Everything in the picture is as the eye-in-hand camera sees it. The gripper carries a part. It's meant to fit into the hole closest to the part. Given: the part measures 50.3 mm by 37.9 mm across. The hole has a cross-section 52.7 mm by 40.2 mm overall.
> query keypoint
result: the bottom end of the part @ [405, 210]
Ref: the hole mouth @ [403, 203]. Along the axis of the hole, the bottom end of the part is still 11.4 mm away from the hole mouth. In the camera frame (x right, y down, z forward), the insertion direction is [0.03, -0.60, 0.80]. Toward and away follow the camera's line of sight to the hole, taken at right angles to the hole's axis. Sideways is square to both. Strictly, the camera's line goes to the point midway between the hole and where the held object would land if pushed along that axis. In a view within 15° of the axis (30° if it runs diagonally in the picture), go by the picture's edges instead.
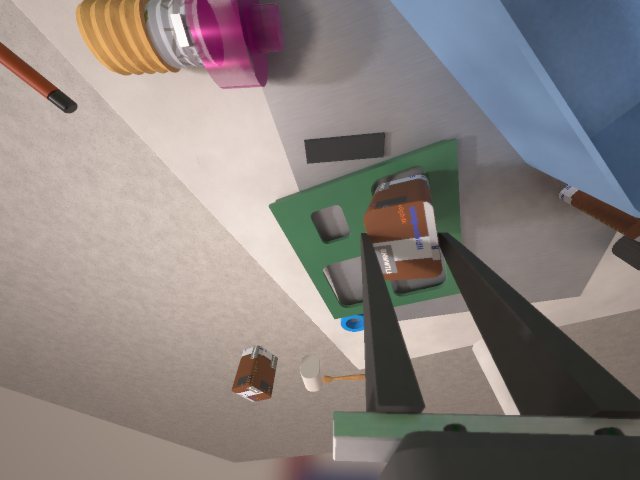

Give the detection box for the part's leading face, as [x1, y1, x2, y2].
[374, 172, 436, 241]
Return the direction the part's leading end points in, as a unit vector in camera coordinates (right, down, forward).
[0.33, -0.48, 0.81]
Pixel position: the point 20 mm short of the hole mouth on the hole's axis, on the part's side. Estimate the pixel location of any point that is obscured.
[410, 215]
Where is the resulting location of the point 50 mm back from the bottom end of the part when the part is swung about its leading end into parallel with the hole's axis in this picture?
[427, 250]
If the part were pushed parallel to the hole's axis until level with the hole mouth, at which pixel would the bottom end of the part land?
[402, 203]
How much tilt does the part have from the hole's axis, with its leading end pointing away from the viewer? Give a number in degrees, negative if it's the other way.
16
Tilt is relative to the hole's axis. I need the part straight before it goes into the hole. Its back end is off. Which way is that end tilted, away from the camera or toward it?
Toward the camera.
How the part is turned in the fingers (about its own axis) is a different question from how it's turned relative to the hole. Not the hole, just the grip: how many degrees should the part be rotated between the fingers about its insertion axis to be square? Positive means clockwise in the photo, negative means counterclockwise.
18°
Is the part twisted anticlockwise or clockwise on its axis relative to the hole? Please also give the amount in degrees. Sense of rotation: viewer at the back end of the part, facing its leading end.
0°
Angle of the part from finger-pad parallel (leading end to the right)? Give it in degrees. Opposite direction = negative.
18
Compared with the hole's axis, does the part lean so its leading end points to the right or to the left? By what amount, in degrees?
right, 11°
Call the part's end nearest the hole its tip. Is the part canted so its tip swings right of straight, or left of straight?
Right
